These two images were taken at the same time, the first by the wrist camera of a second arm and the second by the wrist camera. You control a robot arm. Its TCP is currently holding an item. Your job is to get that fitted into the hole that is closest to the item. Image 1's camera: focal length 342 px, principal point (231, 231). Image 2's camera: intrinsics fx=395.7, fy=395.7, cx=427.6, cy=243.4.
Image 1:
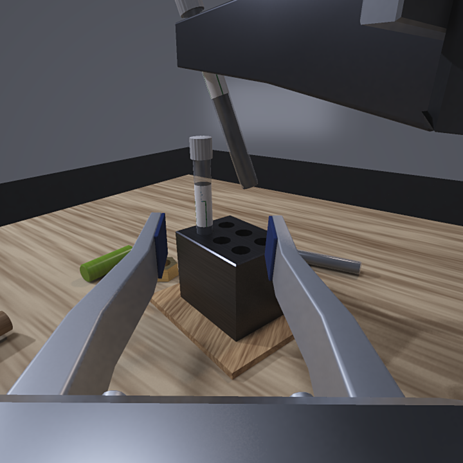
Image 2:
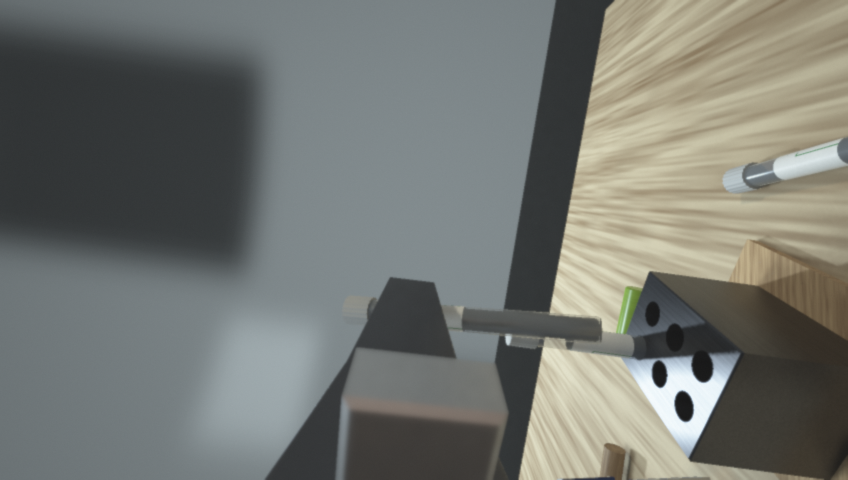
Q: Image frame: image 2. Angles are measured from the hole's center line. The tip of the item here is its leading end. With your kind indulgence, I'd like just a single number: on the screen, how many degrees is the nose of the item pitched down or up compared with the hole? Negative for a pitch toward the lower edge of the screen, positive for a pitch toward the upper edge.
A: +3°

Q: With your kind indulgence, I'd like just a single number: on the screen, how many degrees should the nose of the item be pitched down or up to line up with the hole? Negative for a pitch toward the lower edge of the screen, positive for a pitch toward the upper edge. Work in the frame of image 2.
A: -3°

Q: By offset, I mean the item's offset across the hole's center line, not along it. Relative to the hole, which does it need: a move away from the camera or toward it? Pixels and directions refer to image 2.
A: away

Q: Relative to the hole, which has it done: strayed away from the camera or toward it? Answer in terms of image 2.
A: toward

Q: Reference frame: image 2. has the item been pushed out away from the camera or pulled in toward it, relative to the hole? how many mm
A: pulled in toward the camera, 3.9 mm

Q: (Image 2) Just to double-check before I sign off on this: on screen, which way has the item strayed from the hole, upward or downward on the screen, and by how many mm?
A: Downward, 1.0 mm

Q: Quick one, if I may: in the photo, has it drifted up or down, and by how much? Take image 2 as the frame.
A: Down, 1.0 mm

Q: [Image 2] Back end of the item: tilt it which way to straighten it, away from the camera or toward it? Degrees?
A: Toward the camera, 18°

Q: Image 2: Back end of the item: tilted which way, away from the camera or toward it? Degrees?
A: Away from the camera, 18°
